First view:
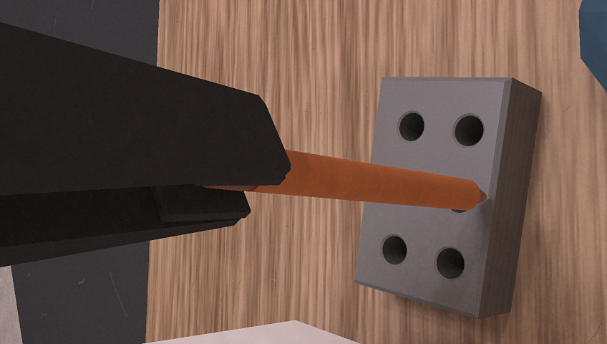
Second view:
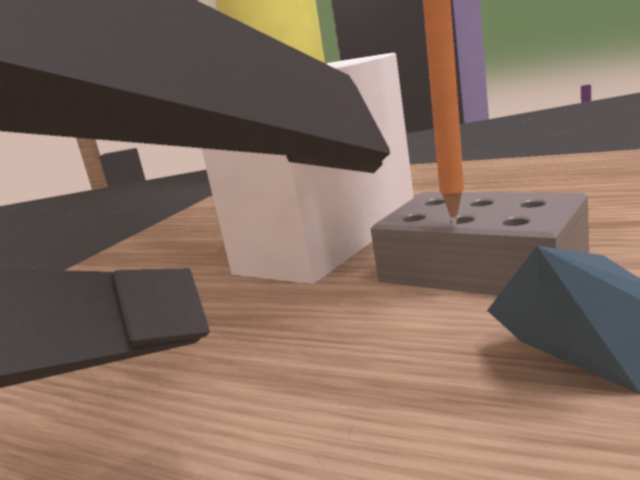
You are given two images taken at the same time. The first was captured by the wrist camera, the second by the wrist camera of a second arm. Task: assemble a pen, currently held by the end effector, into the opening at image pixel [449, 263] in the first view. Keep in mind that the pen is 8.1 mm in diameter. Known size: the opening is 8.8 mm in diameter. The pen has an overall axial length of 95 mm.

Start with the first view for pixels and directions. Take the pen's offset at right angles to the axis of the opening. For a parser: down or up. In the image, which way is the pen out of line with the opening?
up
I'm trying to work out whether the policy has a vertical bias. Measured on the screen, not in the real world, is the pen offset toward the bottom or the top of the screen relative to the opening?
Top
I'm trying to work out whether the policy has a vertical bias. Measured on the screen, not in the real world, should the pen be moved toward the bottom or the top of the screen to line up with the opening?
Bottom
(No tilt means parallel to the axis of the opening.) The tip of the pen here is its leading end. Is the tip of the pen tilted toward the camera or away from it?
toward
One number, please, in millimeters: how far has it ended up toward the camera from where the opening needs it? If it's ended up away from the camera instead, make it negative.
+12 mm
